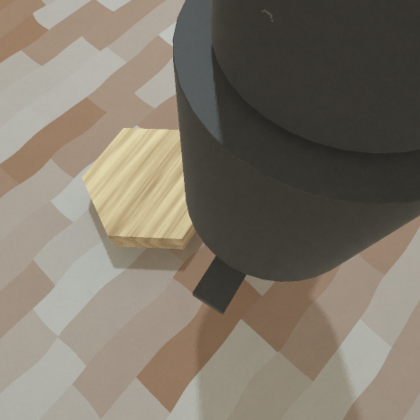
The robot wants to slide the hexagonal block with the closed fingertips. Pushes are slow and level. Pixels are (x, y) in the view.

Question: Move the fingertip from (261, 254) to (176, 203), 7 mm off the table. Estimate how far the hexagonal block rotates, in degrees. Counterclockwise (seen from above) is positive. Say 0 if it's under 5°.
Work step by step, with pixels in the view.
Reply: In the view, it goes mostly left.
The center of mass is at (153, 187).
The push's line passes through the center of mass.
Pushing left, through the center of mass, slides it with almost no turn.
Answer: 0
